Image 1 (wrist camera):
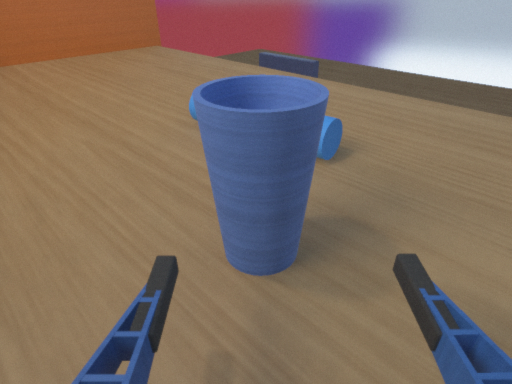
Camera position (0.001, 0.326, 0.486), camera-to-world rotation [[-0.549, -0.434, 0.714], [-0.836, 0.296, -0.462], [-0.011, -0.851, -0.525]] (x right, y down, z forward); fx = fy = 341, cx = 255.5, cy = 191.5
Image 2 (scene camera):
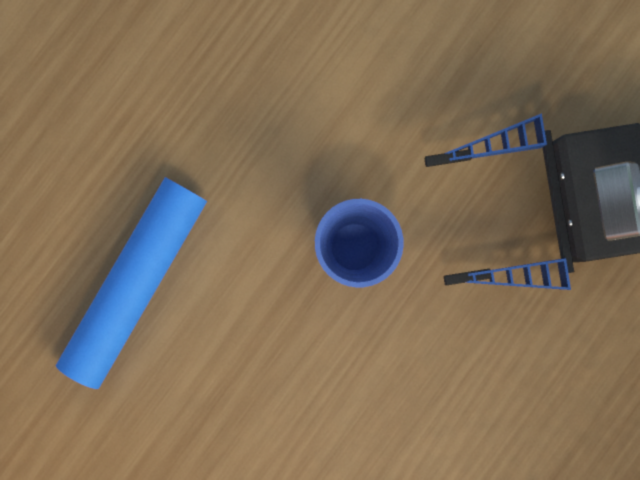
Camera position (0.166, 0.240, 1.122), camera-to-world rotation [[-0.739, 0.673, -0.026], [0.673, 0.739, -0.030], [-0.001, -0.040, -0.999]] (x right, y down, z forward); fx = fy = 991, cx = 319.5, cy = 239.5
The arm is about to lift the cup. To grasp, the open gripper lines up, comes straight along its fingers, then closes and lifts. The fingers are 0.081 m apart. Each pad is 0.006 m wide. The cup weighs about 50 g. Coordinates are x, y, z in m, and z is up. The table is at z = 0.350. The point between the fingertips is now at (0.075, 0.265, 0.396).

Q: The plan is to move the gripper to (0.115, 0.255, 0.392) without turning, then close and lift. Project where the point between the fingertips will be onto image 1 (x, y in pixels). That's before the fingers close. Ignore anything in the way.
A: (251, 211)

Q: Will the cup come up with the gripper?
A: No.

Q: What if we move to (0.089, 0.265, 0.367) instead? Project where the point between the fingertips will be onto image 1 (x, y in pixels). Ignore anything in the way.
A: (264, 291)

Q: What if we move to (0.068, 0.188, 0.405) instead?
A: (432, 189)
